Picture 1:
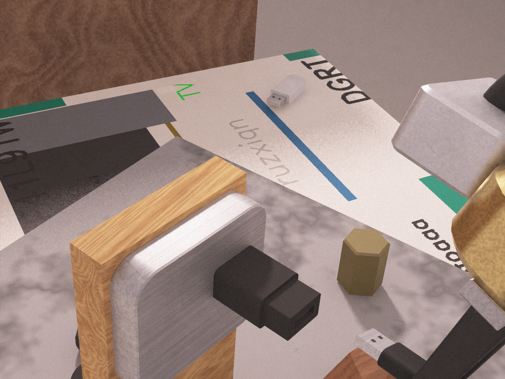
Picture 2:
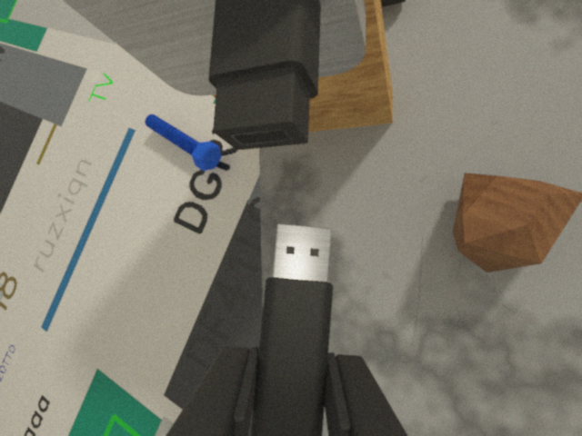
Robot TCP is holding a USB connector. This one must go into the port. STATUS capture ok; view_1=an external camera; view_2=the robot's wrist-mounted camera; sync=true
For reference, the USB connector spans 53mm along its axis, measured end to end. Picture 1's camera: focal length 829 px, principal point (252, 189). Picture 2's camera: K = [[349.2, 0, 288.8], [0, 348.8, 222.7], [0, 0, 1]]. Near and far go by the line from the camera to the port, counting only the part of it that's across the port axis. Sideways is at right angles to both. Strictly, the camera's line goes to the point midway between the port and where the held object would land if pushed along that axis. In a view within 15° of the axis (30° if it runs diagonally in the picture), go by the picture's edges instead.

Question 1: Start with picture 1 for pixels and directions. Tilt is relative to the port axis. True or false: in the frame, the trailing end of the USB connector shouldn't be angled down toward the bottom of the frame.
True

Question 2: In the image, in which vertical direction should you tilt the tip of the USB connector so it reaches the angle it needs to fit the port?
Down

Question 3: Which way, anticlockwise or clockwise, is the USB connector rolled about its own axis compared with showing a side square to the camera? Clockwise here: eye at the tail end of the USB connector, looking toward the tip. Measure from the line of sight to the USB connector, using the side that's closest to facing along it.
Anticlockwise

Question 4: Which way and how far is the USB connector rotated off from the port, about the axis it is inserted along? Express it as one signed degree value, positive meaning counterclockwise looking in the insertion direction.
-20.3°

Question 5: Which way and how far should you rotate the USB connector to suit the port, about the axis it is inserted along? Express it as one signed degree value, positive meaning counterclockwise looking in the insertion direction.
+20.3°

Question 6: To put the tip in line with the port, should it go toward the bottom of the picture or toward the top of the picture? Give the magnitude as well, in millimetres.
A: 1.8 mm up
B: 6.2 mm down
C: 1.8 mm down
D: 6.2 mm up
B

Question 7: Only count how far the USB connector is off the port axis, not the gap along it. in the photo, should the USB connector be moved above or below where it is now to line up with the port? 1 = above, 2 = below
2

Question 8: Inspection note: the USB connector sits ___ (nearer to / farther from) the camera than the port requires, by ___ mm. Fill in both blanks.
Farther from, 9.2 mm

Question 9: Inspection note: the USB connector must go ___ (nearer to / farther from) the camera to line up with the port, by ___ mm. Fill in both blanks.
Nearer to, 9.2 mm

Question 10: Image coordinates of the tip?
(363, 335)

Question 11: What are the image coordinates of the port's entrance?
(304, 317)

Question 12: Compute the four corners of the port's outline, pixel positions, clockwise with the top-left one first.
(294, 320), (314, 304), (313, 313), (293, 330)

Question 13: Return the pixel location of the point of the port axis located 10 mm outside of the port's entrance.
(324, 330)

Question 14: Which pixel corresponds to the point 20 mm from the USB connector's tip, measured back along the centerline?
(404, 364)

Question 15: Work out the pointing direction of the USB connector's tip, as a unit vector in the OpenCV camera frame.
[-0.72, -0.46, 0.52]

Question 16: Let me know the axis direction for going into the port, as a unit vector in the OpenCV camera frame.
[-0.76, -0.43, 0.49]

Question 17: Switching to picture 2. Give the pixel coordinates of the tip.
(304, 226)

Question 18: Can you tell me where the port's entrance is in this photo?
(261, 137)

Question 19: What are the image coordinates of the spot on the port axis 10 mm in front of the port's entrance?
(259, 177)

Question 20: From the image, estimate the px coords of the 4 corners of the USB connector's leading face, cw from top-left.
(277, 223), (331, 228), (329, 230), (278, 225)

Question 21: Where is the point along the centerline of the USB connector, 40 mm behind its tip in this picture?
(288, 412)

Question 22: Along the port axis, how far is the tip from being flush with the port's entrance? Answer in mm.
21.4 mm

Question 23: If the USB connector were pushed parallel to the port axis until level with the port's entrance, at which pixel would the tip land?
(307, 137)

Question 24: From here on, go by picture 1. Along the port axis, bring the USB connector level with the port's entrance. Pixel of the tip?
(319, 308)
